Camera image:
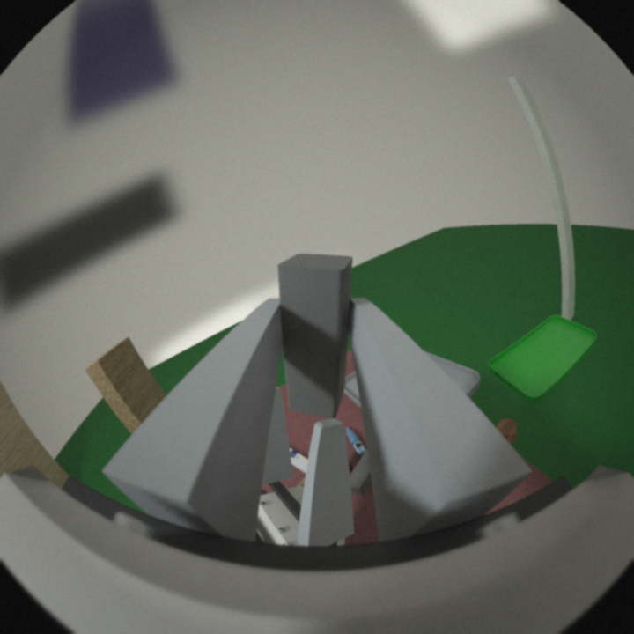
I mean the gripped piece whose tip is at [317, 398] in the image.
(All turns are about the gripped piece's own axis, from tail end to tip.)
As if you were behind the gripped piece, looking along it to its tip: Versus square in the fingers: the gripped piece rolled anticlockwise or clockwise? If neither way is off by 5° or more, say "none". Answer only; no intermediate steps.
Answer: clockwise

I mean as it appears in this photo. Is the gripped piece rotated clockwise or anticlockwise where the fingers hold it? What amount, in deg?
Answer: 15.7° clockwise

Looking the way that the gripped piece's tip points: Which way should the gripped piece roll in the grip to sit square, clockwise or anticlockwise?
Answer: anticlockwise
